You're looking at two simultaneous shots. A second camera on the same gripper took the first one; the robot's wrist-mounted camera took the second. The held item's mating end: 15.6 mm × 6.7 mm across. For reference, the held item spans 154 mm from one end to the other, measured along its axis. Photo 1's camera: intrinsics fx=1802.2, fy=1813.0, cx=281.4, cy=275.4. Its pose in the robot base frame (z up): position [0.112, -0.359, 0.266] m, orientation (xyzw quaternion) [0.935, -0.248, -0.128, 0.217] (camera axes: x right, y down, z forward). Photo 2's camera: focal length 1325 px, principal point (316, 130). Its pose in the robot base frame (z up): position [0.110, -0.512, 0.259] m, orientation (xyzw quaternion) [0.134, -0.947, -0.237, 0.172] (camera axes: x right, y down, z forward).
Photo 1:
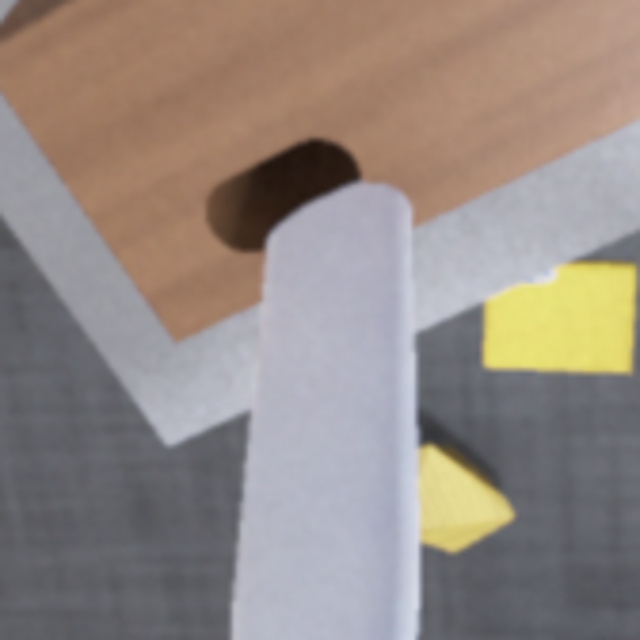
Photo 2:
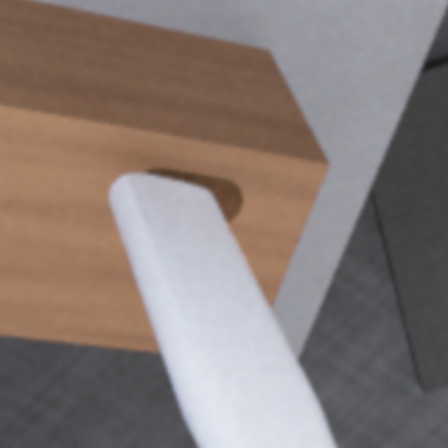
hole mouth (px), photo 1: (282, 197)
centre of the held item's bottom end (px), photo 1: (339, 209)
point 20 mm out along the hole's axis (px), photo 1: (255, 286)
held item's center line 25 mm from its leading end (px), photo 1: (334, 353)
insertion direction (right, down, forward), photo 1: [0.13, -0.47, 0.87]
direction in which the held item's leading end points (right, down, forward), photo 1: [0.05, -0.56, 0.83]
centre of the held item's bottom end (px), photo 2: (158, 189)
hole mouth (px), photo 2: (185, 198)
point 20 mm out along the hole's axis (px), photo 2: (211, 276)
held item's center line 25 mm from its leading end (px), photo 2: (192, 270)
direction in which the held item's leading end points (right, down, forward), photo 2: [-0.28, -0.38, 0.88]
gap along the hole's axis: 4 mm
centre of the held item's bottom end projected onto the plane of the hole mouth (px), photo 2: (154, 177)
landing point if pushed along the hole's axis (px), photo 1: (342, 194)
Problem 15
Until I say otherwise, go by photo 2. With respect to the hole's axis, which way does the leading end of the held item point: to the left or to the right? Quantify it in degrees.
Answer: 3 degrees left
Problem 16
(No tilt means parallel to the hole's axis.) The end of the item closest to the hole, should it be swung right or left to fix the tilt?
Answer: It should be swung right.
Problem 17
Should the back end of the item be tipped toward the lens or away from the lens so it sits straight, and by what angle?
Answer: Away from the lens, 7°
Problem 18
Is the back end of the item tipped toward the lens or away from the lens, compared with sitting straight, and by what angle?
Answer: Toward the lens, 7°
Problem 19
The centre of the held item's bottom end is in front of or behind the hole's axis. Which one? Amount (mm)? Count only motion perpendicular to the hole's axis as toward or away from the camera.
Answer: 5 mm in front
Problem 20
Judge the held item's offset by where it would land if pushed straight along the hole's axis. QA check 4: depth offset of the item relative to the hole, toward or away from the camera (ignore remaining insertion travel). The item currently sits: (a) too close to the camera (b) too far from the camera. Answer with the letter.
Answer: a
